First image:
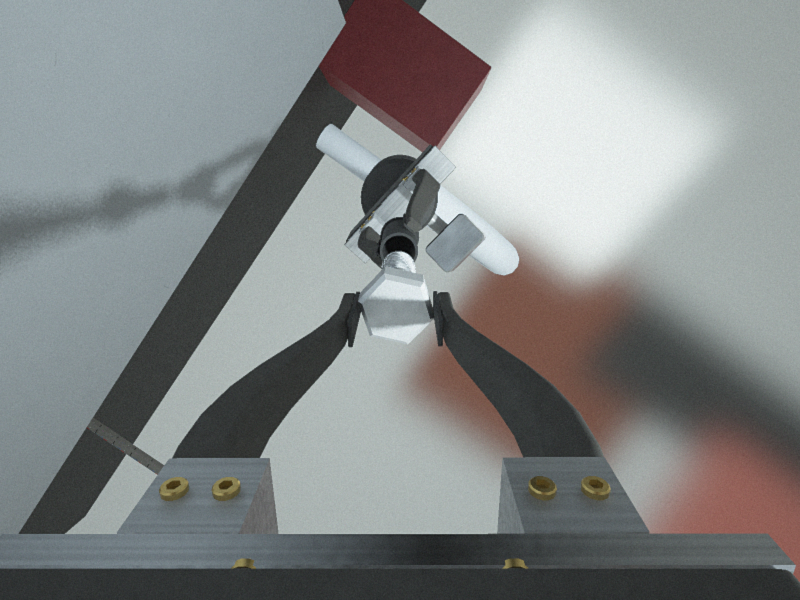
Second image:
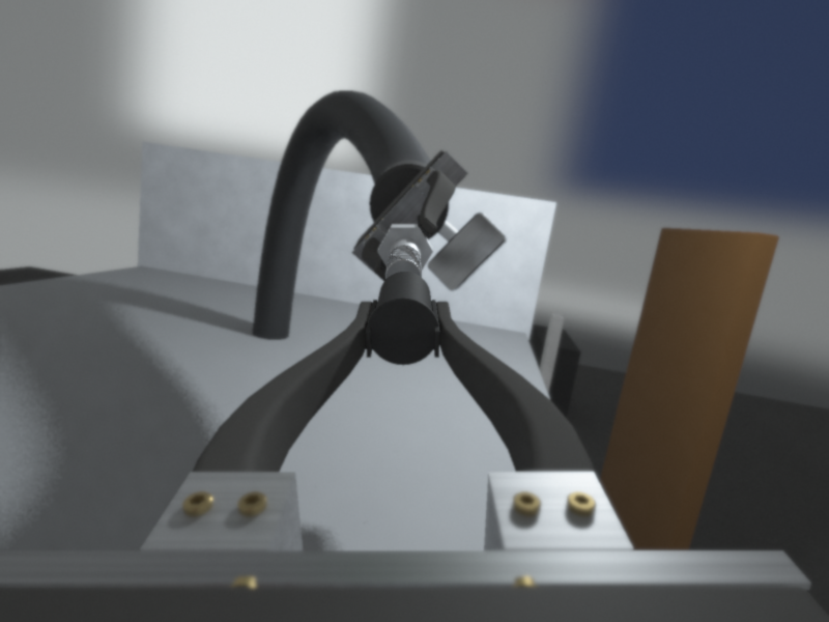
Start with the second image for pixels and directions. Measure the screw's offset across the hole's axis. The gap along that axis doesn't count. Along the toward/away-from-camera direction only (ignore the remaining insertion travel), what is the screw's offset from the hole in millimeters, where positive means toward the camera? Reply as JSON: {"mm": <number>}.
{"mm": 0.9}
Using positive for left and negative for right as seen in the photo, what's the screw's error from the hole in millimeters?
+1.1 mm
